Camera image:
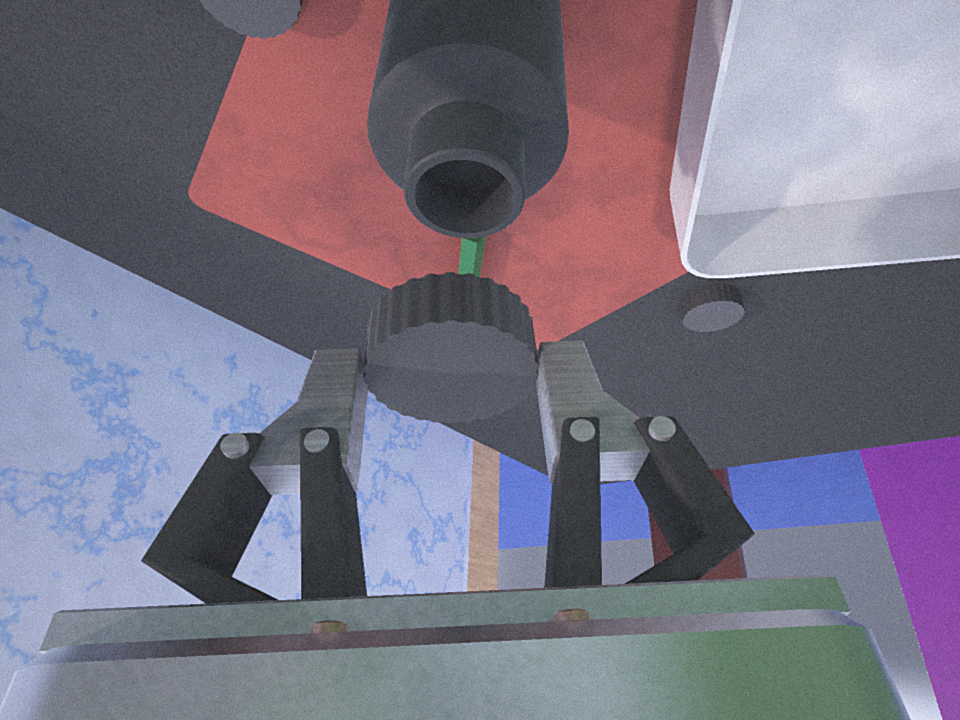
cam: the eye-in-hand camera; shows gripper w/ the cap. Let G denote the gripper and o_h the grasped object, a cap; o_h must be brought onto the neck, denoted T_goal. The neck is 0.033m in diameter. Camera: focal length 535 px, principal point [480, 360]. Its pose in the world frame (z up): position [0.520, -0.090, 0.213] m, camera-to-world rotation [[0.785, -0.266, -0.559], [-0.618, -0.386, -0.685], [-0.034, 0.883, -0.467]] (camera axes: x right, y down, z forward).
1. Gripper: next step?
Swing the cap's tail end 4° left and 10° away from the camera, pivoting on its leading end. Shift the cap 0.1 cm right and 0.2 cm towards the camera. Then push it straight on.
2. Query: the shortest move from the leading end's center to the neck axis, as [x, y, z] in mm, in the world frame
[1.9, 0.4, 0.0]
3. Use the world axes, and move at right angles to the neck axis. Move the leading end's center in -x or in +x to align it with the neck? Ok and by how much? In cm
0.2 cm +x
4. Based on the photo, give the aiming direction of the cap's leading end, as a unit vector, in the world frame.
[-0.16, -0.08, -0.98]
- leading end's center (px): [451, 331]
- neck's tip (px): [464, 199]
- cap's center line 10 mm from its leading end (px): [451, 365]
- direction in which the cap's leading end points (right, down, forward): [-0.04, -0.80, 0.60]
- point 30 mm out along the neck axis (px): [458, 290]
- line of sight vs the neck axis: 46°
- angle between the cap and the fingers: 0°
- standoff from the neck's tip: 4.1 cm
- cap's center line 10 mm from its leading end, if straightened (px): [448, 369]
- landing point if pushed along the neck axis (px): [459, 203]
